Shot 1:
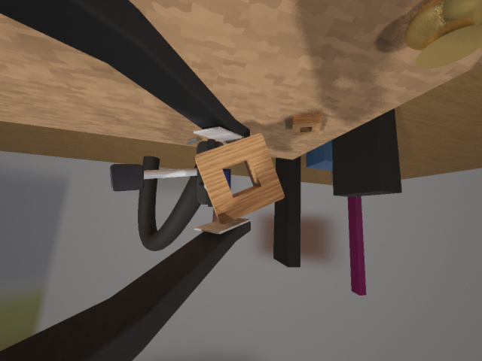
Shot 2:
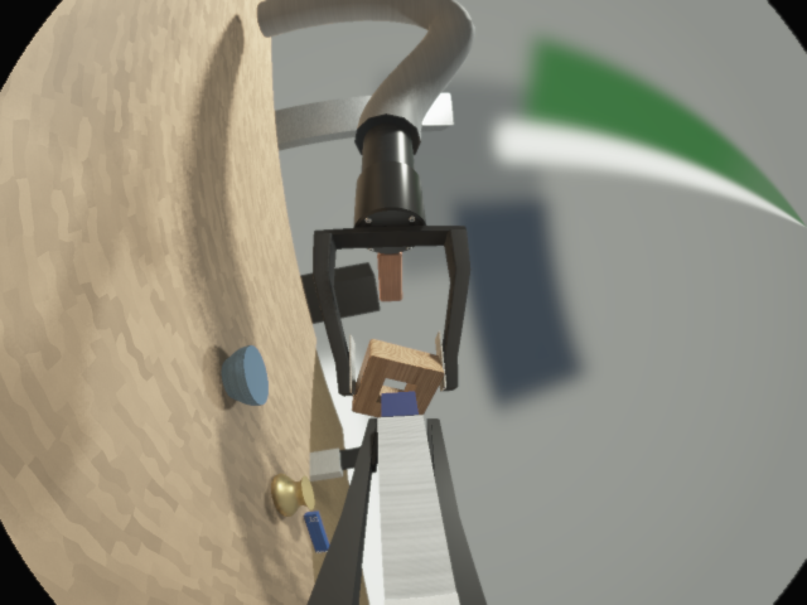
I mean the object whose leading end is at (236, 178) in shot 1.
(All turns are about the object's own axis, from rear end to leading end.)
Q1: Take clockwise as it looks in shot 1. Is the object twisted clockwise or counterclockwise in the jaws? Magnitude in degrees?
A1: 20° counterclockwise

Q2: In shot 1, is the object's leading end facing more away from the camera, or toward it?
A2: away

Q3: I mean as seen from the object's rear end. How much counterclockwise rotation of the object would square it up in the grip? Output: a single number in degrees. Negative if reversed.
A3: -20
